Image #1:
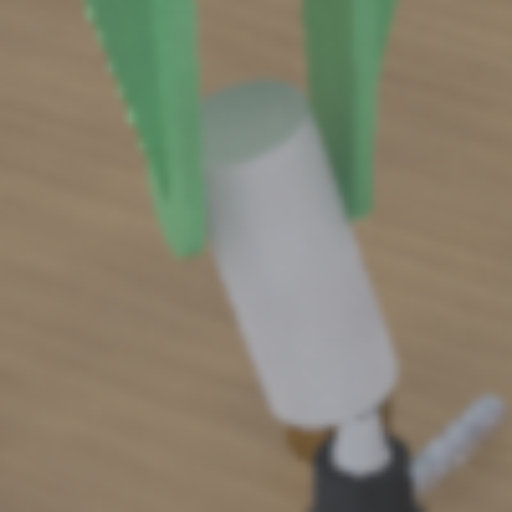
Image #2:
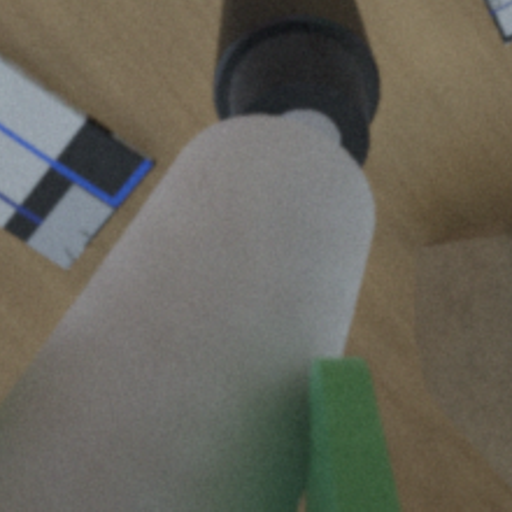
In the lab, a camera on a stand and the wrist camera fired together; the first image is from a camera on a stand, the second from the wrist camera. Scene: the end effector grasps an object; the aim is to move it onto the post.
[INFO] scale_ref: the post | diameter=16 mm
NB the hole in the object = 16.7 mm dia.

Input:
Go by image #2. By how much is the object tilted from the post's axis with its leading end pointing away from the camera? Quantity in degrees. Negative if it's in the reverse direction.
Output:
1
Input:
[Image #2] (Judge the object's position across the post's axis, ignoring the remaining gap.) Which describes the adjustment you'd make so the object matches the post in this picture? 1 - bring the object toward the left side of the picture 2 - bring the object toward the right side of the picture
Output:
2
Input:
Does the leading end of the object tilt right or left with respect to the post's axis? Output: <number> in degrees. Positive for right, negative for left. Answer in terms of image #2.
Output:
14
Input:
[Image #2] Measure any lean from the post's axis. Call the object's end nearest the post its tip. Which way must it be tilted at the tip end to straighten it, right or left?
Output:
left
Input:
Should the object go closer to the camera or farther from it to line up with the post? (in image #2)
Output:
Farther
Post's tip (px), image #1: [359, 410]
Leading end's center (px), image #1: [333, 384]
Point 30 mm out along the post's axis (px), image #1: [351, 234]
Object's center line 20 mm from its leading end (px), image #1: [295, 277]
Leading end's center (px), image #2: [270, 207]
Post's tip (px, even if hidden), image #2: [306, 182]
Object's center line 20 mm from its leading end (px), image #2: [208, 341]
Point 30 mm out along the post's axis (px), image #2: [327, 394]
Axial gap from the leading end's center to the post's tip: 5 mm
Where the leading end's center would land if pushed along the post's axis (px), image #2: [269, 179]
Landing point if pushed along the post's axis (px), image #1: [335, 414]
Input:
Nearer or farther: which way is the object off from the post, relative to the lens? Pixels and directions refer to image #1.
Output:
Nearer
